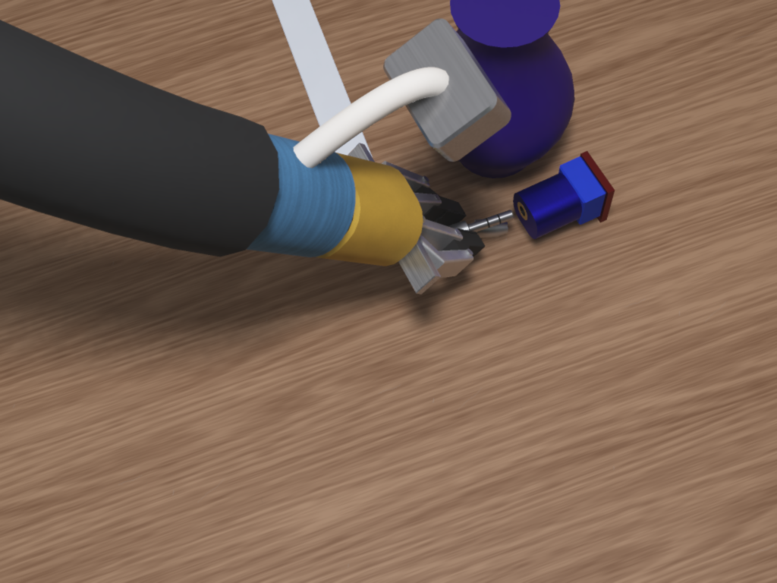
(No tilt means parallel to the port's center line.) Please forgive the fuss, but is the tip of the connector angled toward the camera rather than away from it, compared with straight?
Yes
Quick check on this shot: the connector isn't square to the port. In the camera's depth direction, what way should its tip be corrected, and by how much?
Away from the camera, 7°
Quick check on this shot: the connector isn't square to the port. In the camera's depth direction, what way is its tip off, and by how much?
Toward the camera, 7°
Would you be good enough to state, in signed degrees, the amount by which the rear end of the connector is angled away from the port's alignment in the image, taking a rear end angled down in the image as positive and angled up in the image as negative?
-6°
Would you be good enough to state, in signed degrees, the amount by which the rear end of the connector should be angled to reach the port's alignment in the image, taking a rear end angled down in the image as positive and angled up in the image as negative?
+6°
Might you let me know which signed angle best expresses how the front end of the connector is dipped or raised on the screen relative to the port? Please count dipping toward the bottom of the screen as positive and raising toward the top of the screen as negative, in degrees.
+6°
